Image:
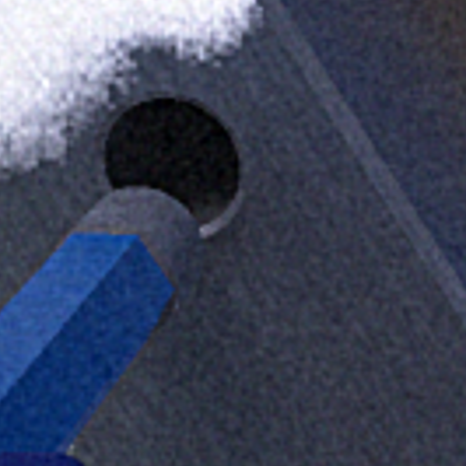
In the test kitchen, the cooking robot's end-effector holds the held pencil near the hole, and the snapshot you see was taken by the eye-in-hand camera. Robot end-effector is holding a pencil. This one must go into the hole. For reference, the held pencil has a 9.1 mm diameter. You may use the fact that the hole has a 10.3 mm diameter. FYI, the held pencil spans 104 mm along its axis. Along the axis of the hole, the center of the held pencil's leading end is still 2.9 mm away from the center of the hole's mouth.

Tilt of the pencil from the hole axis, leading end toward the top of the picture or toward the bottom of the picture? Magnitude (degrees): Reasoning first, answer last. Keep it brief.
Leading end at (147, 241)
30 mm back along its center line: (28, 387)
If it were straight, that would be at (30, 388)
The difference has a component of 1.2 px toward the top of the picture
At about 14.92 px/mm, that's 1.2 / 14.92 = 0.1 mm
Its back end leans asin(0.1 / 30) = 0° that way
Final answer: 0°
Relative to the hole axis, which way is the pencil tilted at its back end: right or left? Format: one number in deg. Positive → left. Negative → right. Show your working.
Leading end at (147, 241)
30 mm back along its center line: (28, 387)
If it were straight, that would be at (30, 388)
The difference has a component of 1.4 px left
At about 15.82 px/mm, that's 1.4 / 15.82 = 0.1 mm
Its back end leans asin(0.1 / 30) = 0° that way
Final answer: 0
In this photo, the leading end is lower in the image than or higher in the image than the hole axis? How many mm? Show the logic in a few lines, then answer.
Leading end at (147, 241), hole at (170, 167)
Gap along the axis ≈ 2.9 mm
Pushed straight in, it lands at (156, 229)
Its miss has a component of 62.7 px toward the bottom of the picture
Scale that way ≈ 12.86 px/mm
Offset = 62.7 / 12.86 = 4.9 mm
Final answer: lower, 4.9 mm
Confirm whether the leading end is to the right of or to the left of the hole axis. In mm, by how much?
left, 1.6 mm
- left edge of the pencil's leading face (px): (100, 241)
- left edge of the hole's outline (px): (102, 167)
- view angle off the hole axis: 22°
